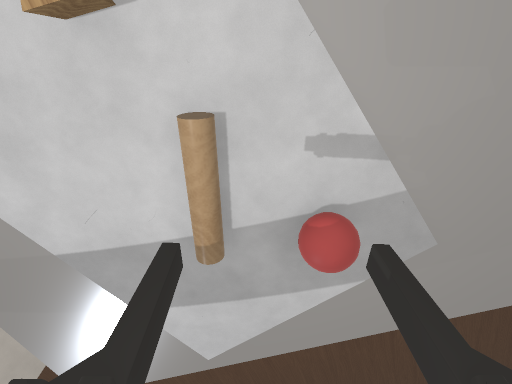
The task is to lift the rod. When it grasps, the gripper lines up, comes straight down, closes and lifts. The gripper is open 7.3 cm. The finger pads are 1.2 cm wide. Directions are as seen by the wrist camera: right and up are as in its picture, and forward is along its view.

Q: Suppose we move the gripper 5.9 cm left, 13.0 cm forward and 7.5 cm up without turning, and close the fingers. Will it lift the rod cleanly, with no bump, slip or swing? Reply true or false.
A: true

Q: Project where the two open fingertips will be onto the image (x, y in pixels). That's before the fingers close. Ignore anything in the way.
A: (156, 133) and (239, 135)

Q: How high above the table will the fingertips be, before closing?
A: 1.1 cm

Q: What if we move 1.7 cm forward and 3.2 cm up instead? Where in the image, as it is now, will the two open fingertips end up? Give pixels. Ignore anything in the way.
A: (192, 176) and (352, 178)

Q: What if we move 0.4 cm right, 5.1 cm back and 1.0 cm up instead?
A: (129, 268) and (497, 270)
